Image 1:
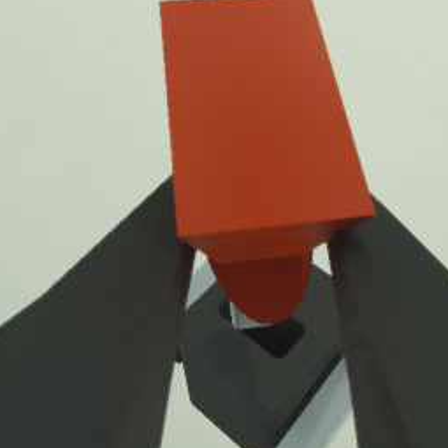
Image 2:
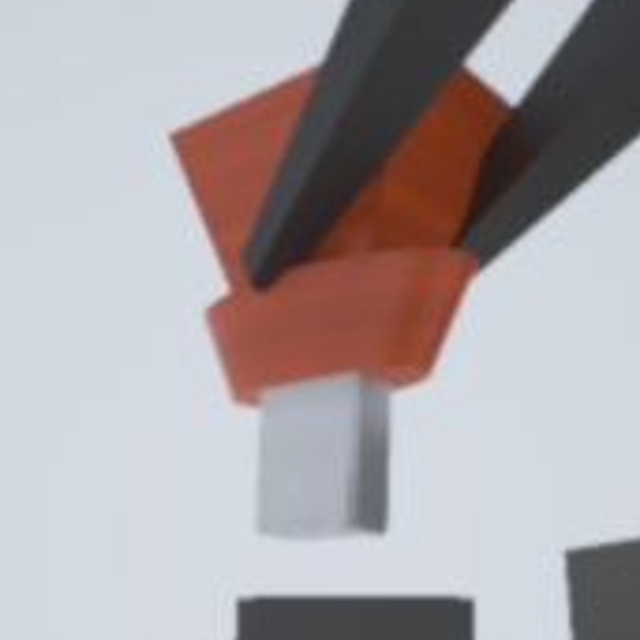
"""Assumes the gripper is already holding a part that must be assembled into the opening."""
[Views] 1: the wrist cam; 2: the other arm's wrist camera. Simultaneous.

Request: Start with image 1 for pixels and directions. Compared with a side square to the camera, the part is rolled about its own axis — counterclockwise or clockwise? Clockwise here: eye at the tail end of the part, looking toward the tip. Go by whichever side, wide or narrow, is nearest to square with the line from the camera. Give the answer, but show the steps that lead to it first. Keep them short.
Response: Across its tip, its midline runs from (229, 291) to (269, 286)
Square to the camera, that would run from (229, 288) to (270, 289)
So it's rolled about 9° counterclockwise
So: counterclockwise
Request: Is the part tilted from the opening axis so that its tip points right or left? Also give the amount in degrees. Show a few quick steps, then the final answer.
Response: Tip at (249, 289)
50 mm back along its center line: (252, 150)
If it were straight, that would be at (247, 141)
The difference has a component of 5.3 px right
At about 5.95 px/mm, that's 5.3 / 5.95 = 0.9 mm
Its tail end leans asin(0.9 / 50) = 1° that way, so its tip points left
So: left, 1°
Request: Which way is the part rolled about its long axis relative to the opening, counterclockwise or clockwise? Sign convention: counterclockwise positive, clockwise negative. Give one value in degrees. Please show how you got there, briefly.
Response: Across its tip, its midline runs from (229, 291) to (269, 286)
Matched to the opening, that would run from (236, 303) to (262, 275)
So it's rolled about 41° clockwise
So: -41
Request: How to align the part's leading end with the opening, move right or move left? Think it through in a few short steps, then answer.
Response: Tip at (249, 289), opening at (261, 319)
Gap along the axis ≈ 9.9 mm
Pushed straight in, it lands at (249, 310)
Its miss has a component of 11.0 px left
Scale that way ≈ 4.27 px/mm
Offset = 11.0 / 4.27 = 2.6 mm
So: right
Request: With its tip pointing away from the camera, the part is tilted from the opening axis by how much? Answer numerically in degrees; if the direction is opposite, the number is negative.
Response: +2
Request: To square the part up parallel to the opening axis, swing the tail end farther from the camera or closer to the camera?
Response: farther
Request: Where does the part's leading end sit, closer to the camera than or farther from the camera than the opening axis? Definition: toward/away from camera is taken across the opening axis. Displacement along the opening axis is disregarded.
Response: farther
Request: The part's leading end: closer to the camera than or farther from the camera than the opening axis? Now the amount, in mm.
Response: farther, 2.3 mm
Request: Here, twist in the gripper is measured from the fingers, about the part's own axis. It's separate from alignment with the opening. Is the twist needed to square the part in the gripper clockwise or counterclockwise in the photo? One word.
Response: clockwise
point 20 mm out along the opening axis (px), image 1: (261, 275)
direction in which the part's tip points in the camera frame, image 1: [-0.03, 0.63, 0.78]
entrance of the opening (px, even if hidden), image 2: (344, 603)
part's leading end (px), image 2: (320, 535)
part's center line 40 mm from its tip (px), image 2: (329, 270)
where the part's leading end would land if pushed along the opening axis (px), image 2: (320, 603)
